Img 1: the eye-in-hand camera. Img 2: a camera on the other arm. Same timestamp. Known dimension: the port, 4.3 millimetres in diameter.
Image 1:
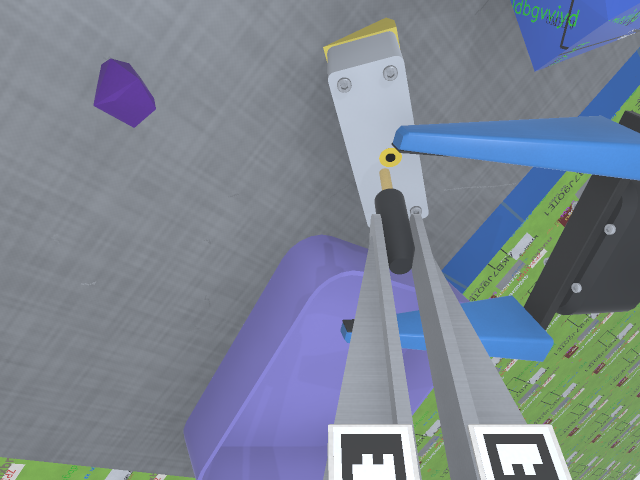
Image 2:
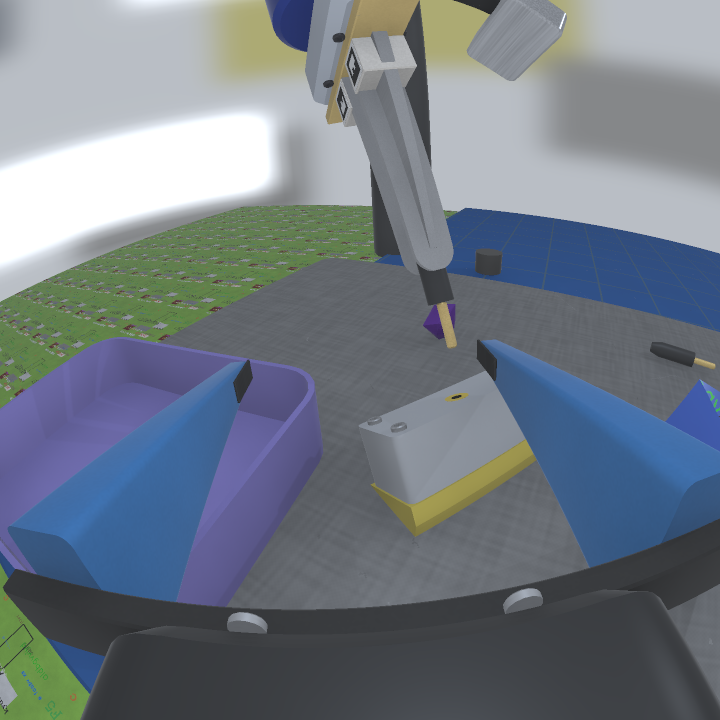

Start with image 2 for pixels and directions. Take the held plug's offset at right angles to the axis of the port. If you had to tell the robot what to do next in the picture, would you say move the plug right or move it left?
I'd say move it left.
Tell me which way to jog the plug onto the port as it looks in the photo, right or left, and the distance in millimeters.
Left, 2.9 millimeters
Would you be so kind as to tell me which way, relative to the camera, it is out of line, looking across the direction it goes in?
Away from the camera
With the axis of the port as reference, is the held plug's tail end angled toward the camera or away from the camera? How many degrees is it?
0.0°
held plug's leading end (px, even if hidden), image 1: (384, 171)
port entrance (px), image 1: (390, 157)
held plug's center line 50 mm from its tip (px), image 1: (400, 264)
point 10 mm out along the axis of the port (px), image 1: (393, 171)
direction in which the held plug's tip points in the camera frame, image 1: [0.00, -0.67, 0.75]
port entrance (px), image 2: (456, 397)
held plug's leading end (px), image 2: (452, 347)
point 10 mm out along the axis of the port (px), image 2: (450, 371)
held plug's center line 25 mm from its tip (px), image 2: (436, 284)
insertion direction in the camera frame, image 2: [0.27, 0.96, 0.11]
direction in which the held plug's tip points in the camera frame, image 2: [0.27, 0.96, 0.11]
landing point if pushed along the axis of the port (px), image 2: (462, 391)
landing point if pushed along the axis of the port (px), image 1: (380, 147)
